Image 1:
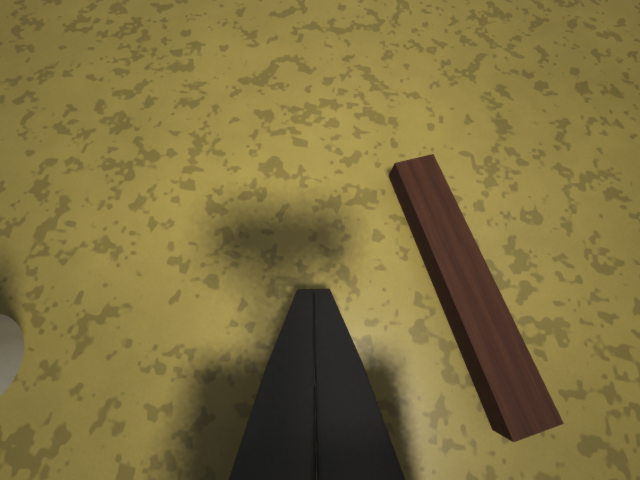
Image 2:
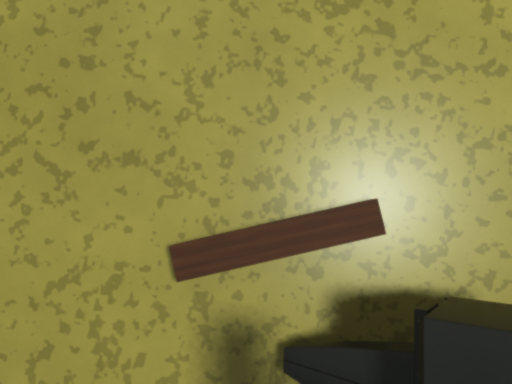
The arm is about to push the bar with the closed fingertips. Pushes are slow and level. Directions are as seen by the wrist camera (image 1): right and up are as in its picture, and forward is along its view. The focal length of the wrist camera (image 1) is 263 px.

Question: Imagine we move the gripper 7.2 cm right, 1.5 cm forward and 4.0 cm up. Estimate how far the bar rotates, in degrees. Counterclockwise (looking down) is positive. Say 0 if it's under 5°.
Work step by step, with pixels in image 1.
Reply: The push goes from (313, 294) to (455, 209).
In image 1, it goes mostly right.
The center of mass is at (459, 276).
The push's line passes above the center of mass.
Pushing right, above the center of mass, turns it clockwise.
Answer: -25

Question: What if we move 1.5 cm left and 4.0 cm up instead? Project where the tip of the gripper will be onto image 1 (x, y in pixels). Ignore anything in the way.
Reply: (281, 205)

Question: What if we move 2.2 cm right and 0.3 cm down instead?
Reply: (361, 301)

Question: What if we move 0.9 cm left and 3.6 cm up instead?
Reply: (293, 215)

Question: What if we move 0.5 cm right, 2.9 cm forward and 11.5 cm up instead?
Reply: (324, 77)

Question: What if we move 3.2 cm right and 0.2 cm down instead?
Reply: (383, 298)
